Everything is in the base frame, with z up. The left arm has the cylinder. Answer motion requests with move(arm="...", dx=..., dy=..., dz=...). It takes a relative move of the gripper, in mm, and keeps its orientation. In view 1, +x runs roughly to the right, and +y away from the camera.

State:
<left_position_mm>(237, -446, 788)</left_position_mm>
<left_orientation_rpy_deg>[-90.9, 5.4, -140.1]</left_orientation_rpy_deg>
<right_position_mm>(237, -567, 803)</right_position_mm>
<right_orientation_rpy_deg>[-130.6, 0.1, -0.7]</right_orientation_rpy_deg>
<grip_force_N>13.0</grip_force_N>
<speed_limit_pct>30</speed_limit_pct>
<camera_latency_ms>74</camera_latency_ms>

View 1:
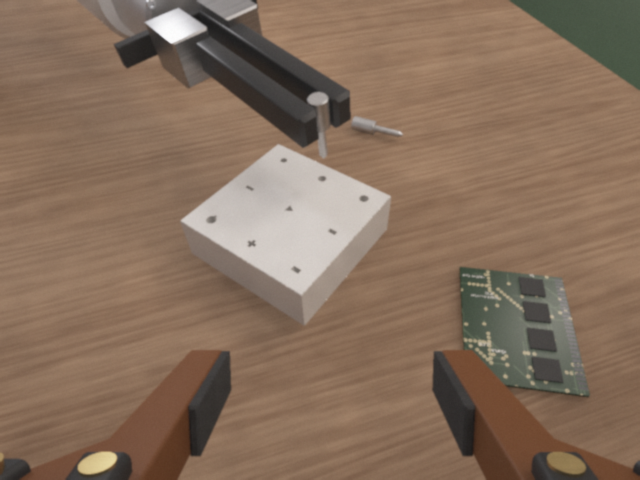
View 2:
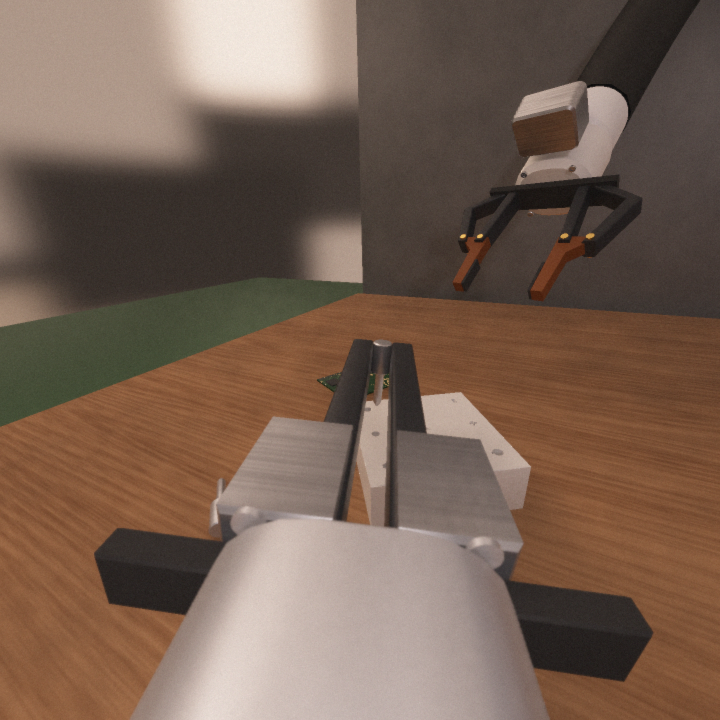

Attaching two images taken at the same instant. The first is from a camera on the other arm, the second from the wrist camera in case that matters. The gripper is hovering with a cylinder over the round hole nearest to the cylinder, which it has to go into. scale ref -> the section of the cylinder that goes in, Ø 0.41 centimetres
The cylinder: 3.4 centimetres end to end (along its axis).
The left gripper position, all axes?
(237, -446, 788)
